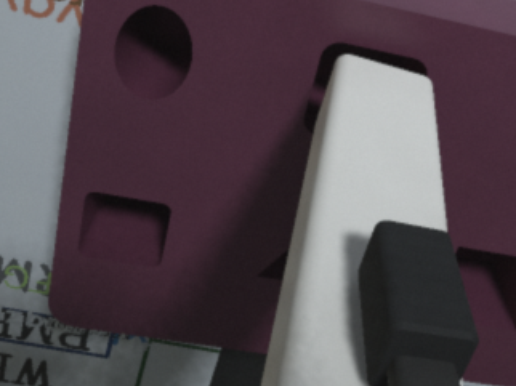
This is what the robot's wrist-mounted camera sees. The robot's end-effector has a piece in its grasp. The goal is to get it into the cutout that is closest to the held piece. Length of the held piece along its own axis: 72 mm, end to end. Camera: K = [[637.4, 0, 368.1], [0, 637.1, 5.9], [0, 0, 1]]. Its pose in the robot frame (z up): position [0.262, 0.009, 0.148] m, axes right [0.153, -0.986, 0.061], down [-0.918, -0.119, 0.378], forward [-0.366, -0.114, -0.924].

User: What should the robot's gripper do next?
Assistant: Swing the piece's tail end 6° right, pivoting on its tip. Shift the piece 1.5 mm left. Then slide it straight in.
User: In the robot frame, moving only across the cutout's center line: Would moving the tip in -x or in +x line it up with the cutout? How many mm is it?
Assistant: 1.3 mm -x
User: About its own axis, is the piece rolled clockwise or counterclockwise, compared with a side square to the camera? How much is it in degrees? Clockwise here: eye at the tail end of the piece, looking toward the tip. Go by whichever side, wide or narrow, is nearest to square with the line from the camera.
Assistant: 14° clockwise
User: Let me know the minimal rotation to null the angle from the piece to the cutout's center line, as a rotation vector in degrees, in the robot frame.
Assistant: [6, 2, 0]
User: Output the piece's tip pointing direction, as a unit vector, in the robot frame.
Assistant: [0.03, -0.10, -0.99]
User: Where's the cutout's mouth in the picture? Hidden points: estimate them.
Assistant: (364, 97)
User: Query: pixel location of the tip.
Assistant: (372, 106)
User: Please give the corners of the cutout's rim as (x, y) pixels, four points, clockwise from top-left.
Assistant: (325, 38), (432, 62), (401, 151), (299, 132)
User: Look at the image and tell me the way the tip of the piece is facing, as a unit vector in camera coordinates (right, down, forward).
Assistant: [0.04, -0.39, 0.92]
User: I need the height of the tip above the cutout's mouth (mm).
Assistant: 5.8
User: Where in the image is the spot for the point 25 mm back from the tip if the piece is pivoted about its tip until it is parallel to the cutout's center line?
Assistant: (382, 182)
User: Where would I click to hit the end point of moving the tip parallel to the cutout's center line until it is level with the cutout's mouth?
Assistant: (371, 93)
